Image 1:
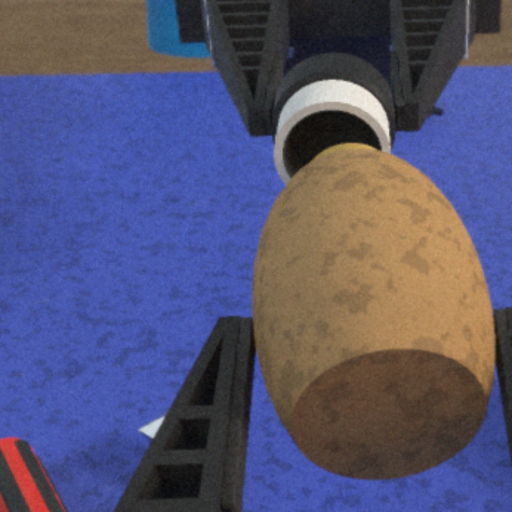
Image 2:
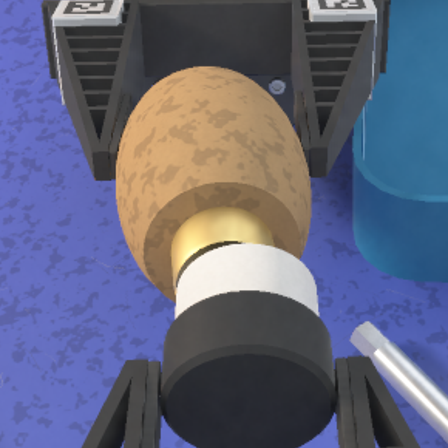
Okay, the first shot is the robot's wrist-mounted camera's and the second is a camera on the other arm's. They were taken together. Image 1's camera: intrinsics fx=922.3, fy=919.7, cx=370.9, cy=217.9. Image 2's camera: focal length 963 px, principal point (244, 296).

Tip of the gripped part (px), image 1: (349, 181)
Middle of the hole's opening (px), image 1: (332, 155)
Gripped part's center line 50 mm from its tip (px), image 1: (381, 369)
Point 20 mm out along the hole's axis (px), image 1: (330, 204)
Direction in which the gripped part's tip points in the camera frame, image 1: [-0.12, -0.61, 0.79]
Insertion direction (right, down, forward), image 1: [-0.02, -0.50, 0.86]
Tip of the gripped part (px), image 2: (227, 284)
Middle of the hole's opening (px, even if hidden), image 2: (246, 296)
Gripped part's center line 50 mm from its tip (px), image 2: (206, 147)
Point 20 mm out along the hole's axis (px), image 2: (245, 219)
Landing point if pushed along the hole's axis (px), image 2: (227, 308)
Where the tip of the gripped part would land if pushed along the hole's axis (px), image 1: (349, 167)
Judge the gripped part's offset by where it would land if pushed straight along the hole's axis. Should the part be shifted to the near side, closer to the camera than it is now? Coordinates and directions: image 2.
Yes
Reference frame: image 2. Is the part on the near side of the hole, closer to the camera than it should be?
No
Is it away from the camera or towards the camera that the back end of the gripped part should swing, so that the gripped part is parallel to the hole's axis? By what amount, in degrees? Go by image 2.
Towards, 8°
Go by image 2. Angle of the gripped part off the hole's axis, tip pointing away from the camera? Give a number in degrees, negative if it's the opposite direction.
-8
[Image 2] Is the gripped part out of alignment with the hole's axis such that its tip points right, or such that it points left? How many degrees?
Right, 5°
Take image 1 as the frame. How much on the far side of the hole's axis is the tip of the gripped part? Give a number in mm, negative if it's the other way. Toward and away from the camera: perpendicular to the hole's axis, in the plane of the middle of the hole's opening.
+2.5
